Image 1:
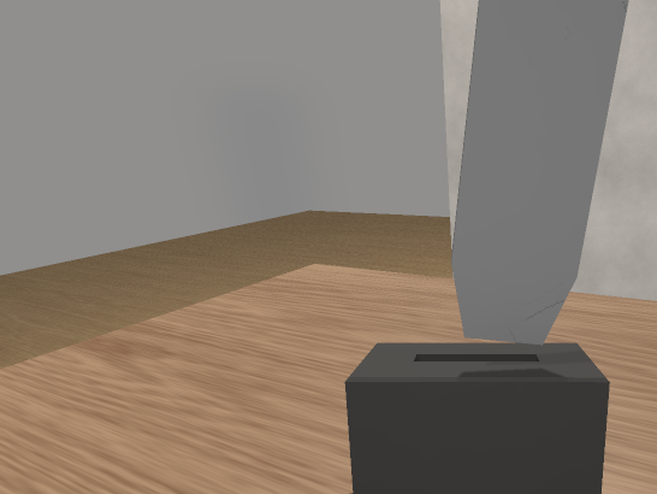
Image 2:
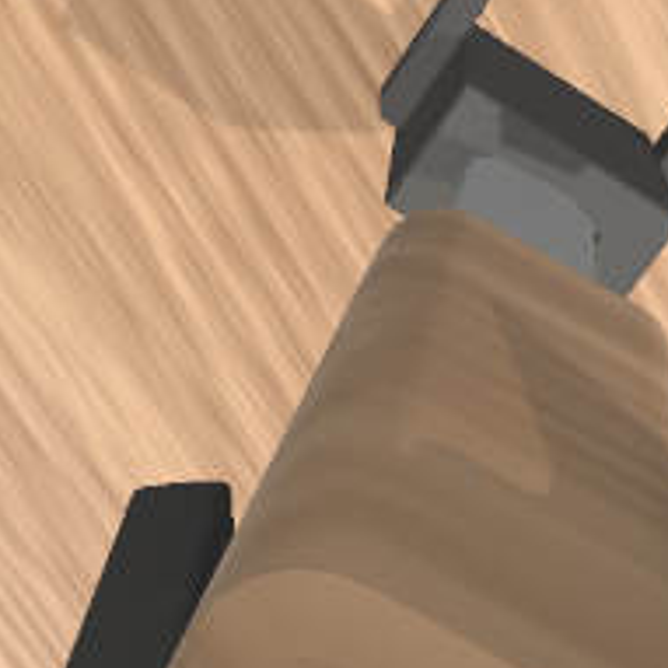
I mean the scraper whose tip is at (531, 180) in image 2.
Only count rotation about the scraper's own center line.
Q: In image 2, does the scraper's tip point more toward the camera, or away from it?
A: away
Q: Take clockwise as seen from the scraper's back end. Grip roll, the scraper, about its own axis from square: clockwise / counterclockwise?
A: clockwise
